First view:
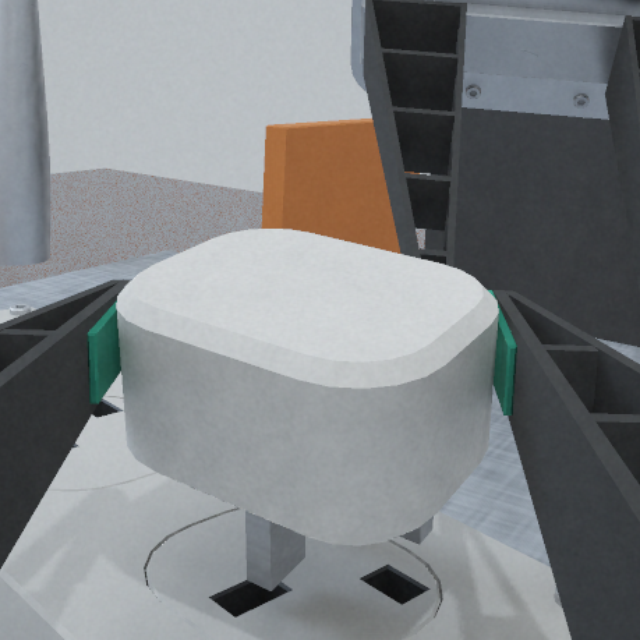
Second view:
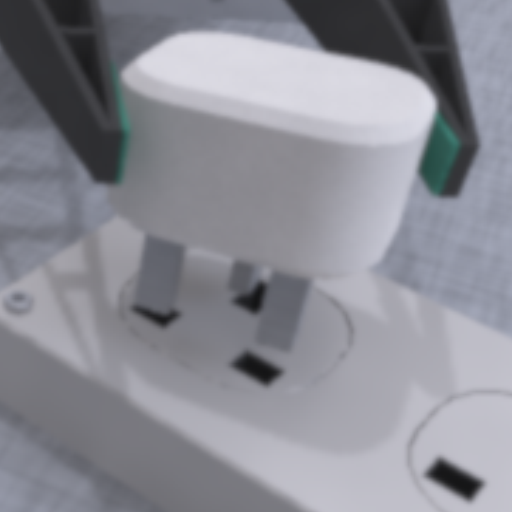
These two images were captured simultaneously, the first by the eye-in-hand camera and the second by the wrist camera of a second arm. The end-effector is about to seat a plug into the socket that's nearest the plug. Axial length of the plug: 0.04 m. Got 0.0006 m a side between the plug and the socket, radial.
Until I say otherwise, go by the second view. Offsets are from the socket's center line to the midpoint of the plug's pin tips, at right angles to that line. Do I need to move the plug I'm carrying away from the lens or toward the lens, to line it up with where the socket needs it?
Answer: I need to move it away from the lens.
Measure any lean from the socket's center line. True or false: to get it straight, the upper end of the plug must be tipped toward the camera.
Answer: True
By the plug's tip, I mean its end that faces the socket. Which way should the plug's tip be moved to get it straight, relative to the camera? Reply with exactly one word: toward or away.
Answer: away
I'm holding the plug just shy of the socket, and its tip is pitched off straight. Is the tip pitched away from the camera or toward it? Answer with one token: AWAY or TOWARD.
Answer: TOWARD
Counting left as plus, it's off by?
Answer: 1.2 mm
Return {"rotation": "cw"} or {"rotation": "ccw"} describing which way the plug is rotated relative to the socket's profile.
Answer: {"rotation": "ccw"}
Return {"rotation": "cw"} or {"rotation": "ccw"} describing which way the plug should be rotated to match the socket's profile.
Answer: {"rotation": "cw"}
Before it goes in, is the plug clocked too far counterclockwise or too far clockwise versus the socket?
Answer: counterclockwise
